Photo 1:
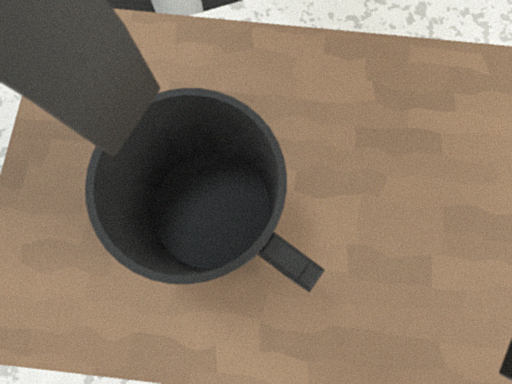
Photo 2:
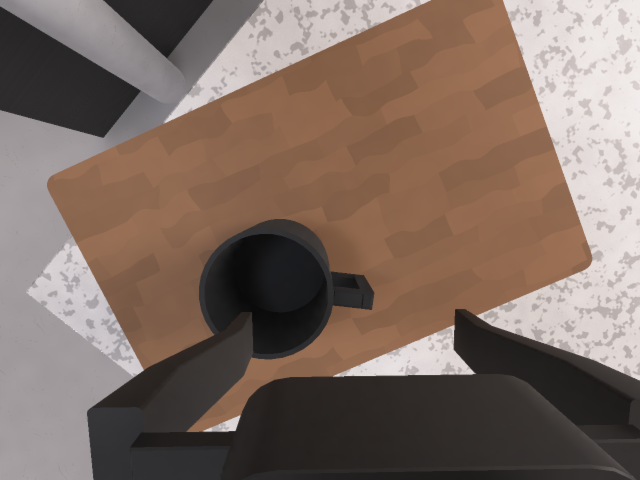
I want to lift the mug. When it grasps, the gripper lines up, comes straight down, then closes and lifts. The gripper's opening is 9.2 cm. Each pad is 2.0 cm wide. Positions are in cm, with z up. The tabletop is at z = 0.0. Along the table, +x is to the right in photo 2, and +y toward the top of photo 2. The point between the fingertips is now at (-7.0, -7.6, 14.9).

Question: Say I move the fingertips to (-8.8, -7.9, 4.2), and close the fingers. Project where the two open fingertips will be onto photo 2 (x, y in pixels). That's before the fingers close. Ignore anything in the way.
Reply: (253, 282) and (375, 280)

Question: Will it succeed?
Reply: Yes

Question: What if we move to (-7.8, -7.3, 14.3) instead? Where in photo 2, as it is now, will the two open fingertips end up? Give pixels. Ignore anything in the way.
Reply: (236, 322) and (431, 319)

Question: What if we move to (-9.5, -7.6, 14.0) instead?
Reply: (203, 325) and (395, 323)

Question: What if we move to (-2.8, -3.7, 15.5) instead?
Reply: (346, 248) and (560, 245)
